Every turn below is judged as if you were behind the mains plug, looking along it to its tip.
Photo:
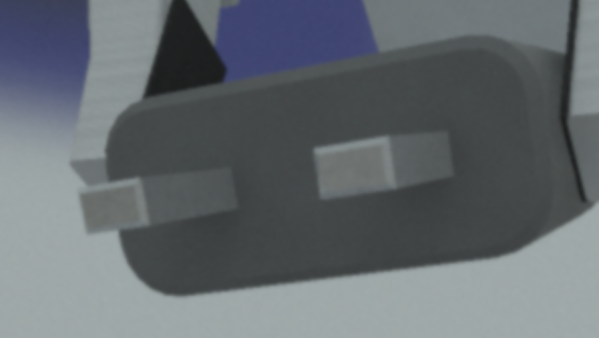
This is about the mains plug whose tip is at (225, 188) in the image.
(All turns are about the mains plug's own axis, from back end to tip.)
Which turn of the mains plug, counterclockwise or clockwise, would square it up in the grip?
counterclockwise
